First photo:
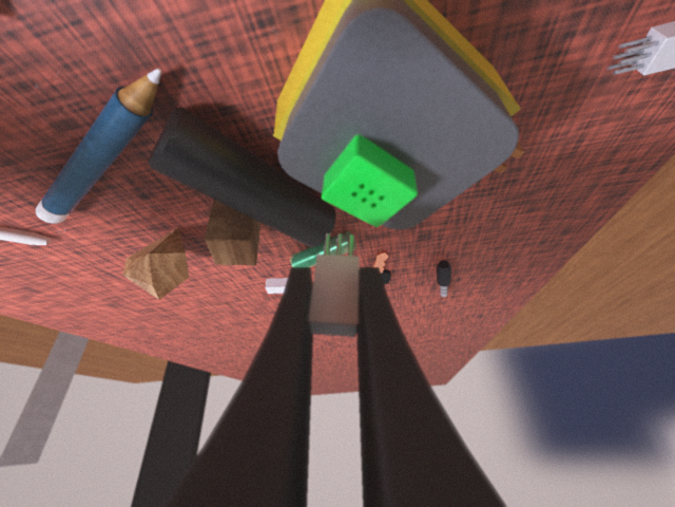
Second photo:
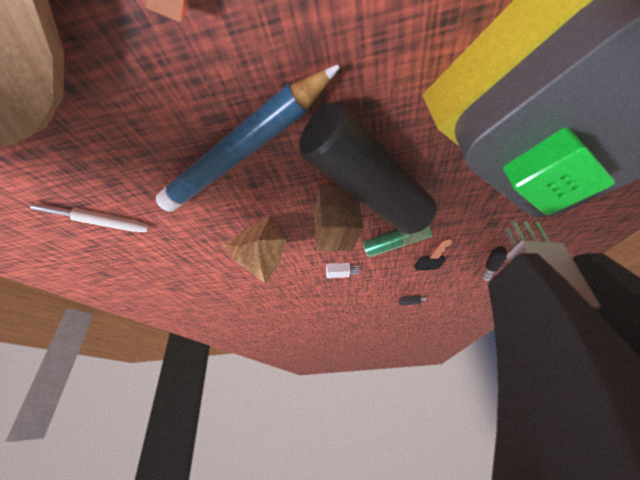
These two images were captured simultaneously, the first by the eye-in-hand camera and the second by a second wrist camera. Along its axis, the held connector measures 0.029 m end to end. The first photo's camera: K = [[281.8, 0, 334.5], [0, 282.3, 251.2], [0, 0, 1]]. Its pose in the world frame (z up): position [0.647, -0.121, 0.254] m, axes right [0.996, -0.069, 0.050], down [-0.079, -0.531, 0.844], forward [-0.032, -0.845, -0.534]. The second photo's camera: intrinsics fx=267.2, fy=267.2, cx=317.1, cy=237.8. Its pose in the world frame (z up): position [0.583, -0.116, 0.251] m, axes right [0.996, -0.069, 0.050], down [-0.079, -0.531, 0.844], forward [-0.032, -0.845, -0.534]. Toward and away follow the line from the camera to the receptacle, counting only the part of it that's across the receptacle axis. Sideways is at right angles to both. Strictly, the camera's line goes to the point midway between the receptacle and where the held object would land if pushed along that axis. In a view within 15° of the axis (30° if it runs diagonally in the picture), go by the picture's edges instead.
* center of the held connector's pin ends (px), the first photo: [339, 239]
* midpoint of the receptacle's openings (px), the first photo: [368, 196]
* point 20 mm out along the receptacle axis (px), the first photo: [368, 253]
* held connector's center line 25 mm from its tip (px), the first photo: [334, 316]
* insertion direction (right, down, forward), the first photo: [0.07, -0.80, 0.60]
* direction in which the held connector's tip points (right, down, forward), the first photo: [0.07, -0.80, 0.60]
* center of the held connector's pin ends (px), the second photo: [521, 226]
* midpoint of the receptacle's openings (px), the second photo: [563, 186]
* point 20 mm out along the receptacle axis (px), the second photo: [601, 240]
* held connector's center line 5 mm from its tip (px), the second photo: [527, 238]
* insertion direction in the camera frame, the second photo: [0.07, -0.80, 0.60]
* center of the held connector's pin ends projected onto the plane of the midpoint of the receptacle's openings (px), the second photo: [514, 211]
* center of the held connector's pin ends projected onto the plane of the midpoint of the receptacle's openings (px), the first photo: [340, 223]
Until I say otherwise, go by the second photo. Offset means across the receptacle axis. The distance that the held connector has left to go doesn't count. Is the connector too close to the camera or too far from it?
Too far
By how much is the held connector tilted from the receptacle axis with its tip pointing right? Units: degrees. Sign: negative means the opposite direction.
0
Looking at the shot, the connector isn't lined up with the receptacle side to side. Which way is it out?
Left
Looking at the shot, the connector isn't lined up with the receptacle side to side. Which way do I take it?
Right
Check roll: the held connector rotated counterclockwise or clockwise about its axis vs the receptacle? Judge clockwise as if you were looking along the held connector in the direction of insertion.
counterclockwise
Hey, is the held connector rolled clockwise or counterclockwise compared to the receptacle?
counterclockwise
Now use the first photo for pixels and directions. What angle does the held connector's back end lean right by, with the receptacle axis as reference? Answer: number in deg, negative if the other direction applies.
0
